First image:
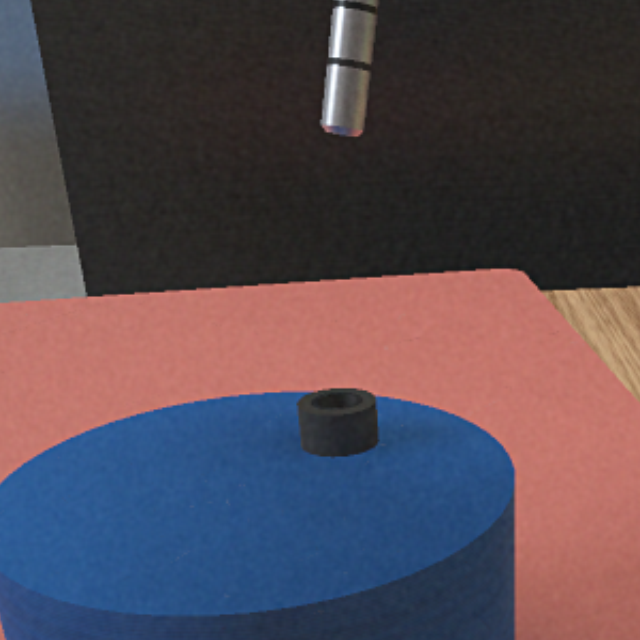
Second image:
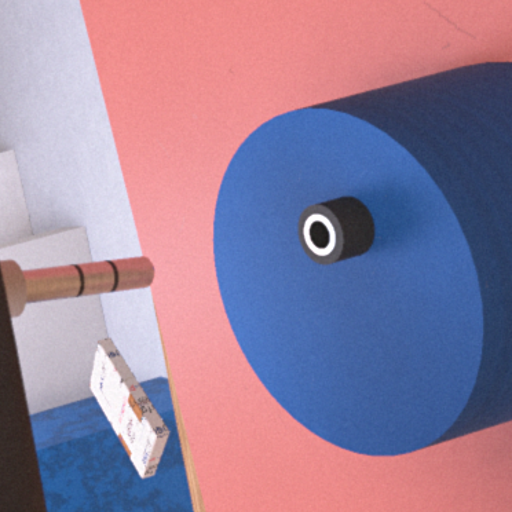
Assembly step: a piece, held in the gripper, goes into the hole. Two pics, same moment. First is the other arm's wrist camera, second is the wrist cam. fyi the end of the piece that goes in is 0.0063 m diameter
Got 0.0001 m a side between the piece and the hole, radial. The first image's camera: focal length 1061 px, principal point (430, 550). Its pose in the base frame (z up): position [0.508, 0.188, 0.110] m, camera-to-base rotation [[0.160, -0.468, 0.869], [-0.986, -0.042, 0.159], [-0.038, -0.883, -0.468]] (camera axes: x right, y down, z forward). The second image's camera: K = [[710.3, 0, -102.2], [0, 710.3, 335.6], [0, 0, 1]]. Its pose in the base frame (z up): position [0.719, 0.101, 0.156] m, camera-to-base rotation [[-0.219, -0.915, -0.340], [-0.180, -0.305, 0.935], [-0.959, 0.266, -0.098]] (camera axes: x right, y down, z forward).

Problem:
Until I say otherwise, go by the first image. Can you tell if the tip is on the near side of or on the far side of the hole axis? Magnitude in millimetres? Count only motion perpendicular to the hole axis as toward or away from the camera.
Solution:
3 mm to the far side

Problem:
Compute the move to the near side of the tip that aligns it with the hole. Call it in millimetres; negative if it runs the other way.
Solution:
3

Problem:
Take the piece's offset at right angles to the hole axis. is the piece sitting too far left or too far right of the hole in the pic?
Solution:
too far right

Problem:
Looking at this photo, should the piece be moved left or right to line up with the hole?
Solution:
It should be moved left.

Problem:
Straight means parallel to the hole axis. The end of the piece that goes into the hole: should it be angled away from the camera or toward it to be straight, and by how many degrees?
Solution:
Away from the camera, 8°

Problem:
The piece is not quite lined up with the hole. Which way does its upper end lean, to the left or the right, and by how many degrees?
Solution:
To the right, 11°

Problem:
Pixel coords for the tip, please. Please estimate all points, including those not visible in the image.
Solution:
(341, 134)

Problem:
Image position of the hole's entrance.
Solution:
(336, 401)

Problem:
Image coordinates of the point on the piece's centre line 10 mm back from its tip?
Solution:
(349, 61)

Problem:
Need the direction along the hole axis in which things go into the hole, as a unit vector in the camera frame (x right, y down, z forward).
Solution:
[0.04, 0.88, 0.47]

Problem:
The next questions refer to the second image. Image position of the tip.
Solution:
(147, 271)

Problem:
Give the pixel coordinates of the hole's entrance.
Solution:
(319, 234)

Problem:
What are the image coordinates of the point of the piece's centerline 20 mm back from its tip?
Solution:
(59, 282)

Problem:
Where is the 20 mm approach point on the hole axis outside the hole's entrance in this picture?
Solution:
(232, 259)

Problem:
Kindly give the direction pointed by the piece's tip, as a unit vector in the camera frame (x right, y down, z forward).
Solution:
[0.95, -0.13, 0.30]

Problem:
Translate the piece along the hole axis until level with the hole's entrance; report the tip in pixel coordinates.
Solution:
(330, 220)

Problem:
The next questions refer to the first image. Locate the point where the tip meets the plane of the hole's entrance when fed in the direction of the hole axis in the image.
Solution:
(360, 394)

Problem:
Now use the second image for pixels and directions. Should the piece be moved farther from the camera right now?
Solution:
Yes

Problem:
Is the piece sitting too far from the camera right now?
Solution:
No
